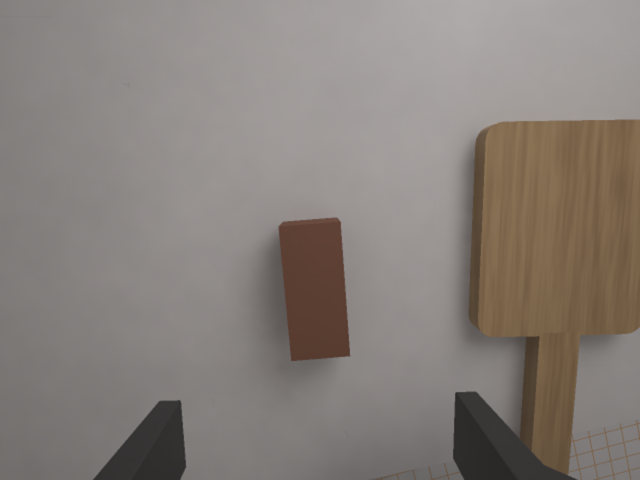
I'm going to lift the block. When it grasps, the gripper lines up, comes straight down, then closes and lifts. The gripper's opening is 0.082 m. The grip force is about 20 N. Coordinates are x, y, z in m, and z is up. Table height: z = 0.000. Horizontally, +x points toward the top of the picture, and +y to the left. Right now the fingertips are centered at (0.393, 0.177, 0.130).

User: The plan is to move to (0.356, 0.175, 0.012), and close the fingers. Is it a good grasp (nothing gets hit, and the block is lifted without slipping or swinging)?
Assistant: No.

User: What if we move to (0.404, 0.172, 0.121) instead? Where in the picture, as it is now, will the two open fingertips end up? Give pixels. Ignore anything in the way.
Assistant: (206, 383) and (460, 375)

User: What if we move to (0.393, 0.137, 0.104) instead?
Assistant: (315, 387) and (532, 380)

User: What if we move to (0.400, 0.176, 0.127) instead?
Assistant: (187, 408) and (454, 400)

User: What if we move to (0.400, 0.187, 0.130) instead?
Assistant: (147, 412) and (421, 404)

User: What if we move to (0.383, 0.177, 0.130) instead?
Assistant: (185, 464) and (452, 455)
